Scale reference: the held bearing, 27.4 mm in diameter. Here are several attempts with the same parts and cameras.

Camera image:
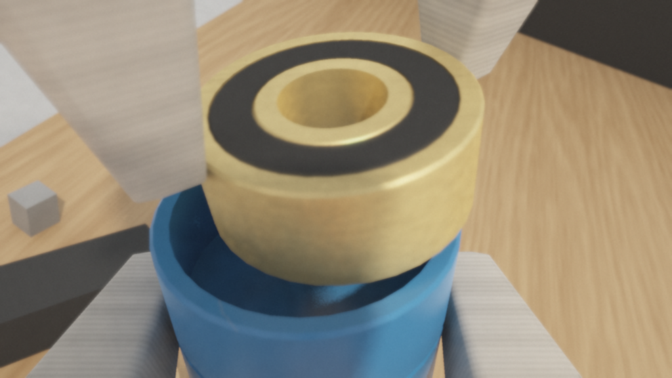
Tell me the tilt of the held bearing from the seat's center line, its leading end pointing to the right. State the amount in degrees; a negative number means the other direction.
4.9
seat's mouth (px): (306, 208)
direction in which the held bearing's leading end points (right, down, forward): [0.08, 0.75, 0.66]

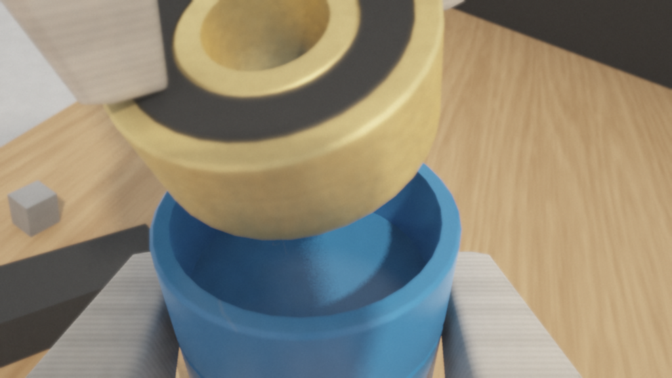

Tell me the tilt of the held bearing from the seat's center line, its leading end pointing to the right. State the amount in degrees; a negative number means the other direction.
9.8
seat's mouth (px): (306, 208)
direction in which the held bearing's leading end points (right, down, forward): [0.14, 0.51, 0.85]

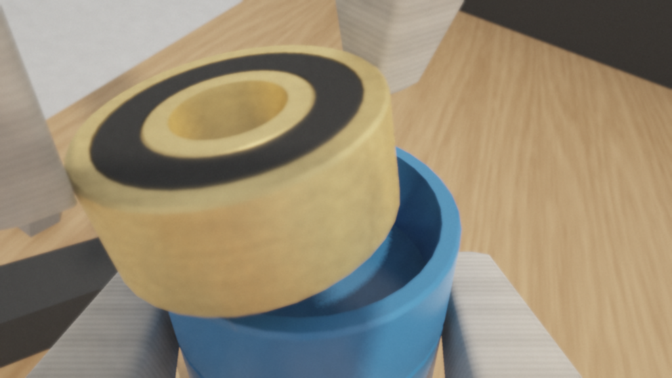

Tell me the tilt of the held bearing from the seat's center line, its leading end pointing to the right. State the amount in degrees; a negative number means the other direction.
8.2
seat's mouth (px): (306, 208)
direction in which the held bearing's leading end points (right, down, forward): [0.15, 0.80, 0.59]

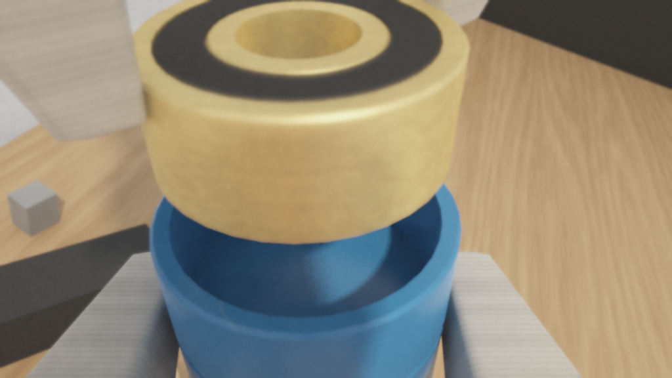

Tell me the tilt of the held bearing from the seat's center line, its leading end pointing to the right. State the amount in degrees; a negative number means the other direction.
0.0
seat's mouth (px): (306, 208)
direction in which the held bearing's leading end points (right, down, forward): [0.00, 0.78, 0.62]

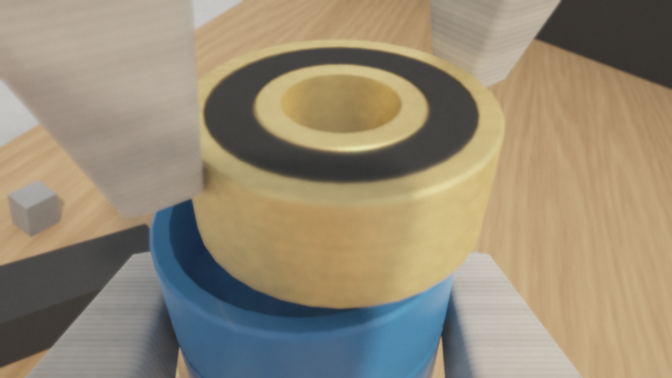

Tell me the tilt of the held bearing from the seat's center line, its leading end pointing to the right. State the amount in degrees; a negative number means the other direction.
-0.6
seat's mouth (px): (306, 208)
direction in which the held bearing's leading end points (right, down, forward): [-0.01, 0.79, 0.62]

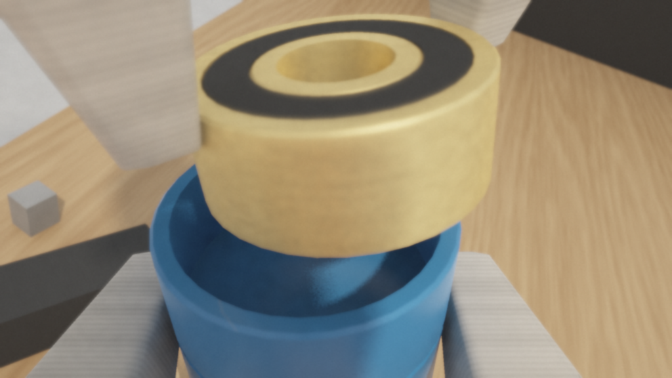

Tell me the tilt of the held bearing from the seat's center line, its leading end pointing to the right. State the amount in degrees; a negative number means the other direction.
5.2
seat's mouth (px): (306, 208)
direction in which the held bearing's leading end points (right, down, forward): [0.09, 0.83, 0.55]

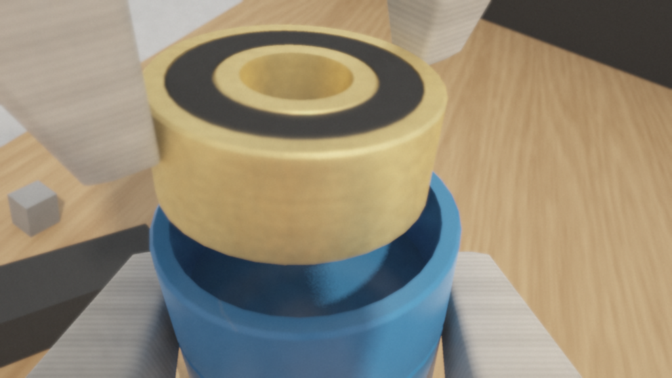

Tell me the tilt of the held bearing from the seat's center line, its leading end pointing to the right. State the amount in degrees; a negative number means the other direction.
-4.0
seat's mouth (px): (306, 208)
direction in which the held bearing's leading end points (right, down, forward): [-0.07, 0.81, 0.59]

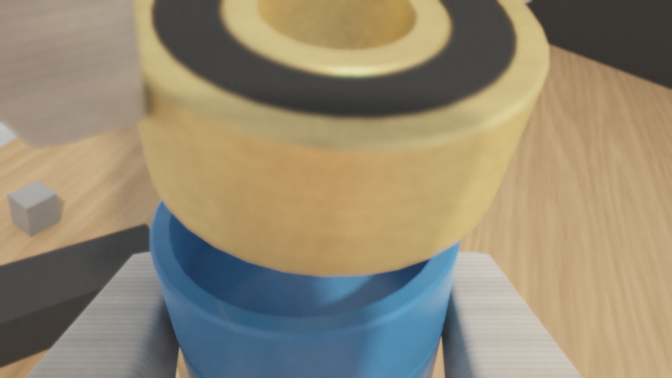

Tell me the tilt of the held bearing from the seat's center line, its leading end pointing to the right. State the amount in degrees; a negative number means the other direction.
-4.3
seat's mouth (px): (306, 208)
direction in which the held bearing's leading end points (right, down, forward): [-0.08, 0.69, 0.72]
